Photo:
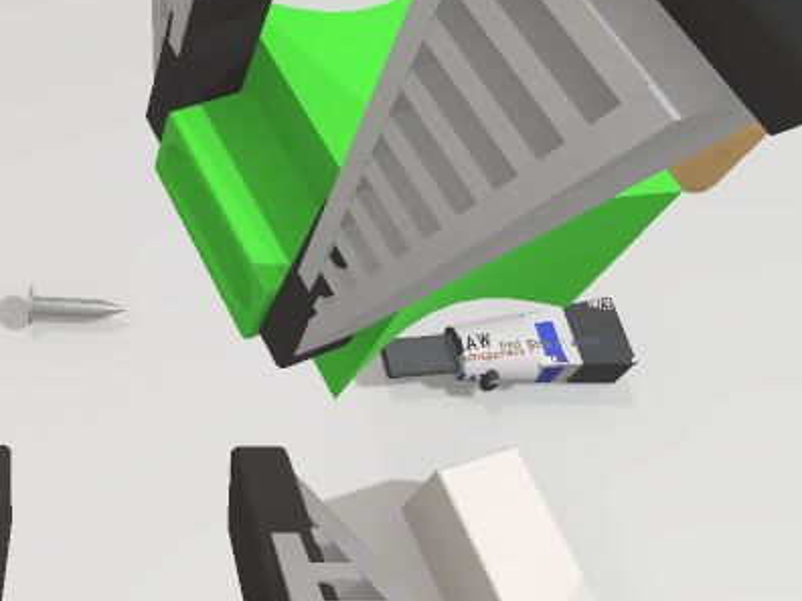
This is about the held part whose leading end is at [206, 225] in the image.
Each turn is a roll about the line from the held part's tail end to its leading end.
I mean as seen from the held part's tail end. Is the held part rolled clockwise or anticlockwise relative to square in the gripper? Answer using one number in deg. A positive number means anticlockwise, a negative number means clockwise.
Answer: 0
